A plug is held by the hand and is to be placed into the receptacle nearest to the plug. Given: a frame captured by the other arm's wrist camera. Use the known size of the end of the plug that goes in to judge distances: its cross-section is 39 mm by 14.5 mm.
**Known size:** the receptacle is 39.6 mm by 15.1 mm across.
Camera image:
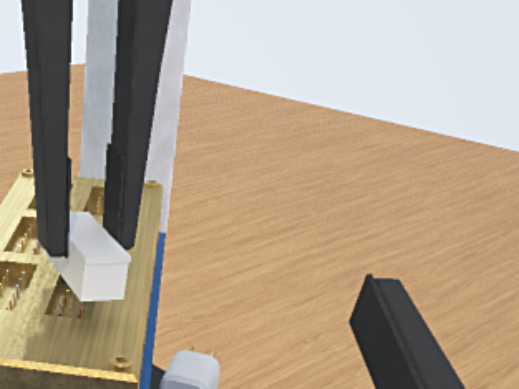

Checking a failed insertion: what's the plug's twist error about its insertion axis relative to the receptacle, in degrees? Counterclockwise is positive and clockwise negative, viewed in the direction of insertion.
26°
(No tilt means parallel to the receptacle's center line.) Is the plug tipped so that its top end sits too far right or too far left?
right
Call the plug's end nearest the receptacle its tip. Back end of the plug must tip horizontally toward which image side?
Left
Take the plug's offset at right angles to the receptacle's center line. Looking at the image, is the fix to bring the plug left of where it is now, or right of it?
The fix is to bring it left.
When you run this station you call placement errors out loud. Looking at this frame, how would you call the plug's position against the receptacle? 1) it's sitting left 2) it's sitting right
2
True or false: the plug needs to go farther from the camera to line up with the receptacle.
True
